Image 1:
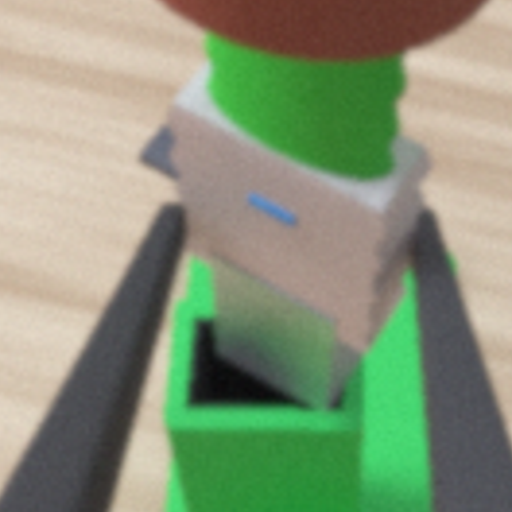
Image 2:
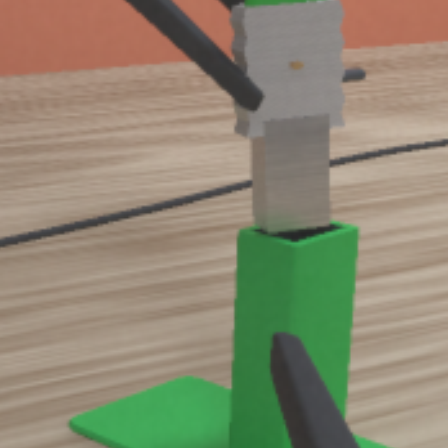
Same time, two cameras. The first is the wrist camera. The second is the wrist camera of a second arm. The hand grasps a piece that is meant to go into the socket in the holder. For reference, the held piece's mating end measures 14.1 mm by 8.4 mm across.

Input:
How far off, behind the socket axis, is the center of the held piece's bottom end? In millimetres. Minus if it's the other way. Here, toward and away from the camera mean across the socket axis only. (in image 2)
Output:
-2.2
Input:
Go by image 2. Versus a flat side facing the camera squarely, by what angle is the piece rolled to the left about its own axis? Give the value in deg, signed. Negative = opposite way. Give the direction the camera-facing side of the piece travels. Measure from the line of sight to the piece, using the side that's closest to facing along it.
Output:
-22
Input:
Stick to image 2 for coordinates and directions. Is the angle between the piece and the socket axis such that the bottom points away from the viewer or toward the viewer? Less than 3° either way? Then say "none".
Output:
none
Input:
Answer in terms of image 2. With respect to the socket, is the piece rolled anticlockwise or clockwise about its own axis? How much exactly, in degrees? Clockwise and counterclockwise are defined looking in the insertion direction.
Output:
Clockwise, 30°
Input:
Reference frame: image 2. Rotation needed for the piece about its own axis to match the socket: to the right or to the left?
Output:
Right
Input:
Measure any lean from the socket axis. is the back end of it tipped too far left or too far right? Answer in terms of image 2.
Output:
left
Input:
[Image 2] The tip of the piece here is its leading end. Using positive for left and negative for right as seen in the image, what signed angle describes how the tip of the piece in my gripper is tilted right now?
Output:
-4°
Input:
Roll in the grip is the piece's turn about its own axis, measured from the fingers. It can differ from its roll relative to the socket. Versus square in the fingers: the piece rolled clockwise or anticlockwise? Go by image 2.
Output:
Clockwise
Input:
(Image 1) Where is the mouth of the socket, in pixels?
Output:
(267, 362)
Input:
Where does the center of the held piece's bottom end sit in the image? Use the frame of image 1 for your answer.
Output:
(290, 356)
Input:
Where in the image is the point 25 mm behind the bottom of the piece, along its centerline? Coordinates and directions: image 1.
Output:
(294, 248)
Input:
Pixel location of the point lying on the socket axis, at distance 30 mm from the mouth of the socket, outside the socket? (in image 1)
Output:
(254, 213)
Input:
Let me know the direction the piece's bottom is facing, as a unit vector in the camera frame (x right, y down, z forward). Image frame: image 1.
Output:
[-0.08, 0.51, 0.86]
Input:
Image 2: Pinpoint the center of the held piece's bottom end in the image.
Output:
(291, 225)
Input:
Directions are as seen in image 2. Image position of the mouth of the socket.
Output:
(298, 228)
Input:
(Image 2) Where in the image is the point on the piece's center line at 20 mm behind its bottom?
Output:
(289, 131)
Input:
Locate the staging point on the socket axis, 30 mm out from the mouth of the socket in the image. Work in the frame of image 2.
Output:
(307, 87)
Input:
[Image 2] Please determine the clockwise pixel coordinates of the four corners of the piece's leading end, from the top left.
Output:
(255, 225), (313, 217), (328, 225), (268, 233)
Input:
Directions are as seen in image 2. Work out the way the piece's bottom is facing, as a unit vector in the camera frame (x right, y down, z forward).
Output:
[0.06, 0.94, 0.33]
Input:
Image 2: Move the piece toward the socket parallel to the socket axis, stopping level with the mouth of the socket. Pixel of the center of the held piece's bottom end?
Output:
(291, 231)
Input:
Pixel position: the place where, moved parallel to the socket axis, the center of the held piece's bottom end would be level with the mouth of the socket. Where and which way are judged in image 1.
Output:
(291, 361)
